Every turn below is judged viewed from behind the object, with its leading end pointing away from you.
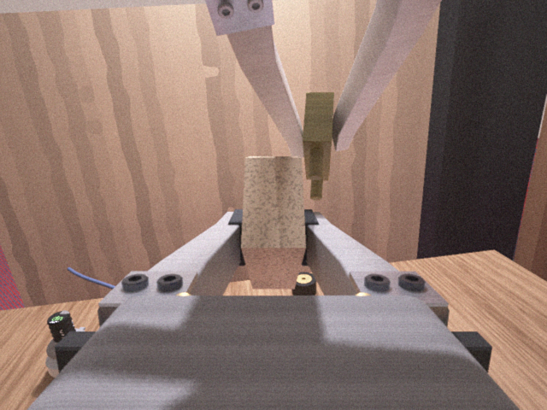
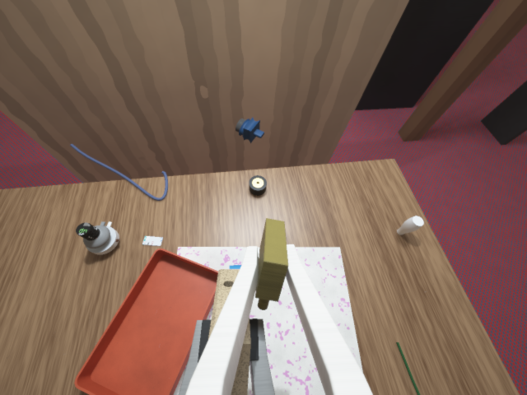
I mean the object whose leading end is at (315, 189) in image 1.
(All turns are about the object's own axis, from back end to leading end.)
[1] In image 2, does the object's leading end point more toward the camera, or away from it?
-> away

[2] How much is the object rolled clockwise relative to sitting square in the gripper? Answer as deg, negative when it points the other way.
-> +2
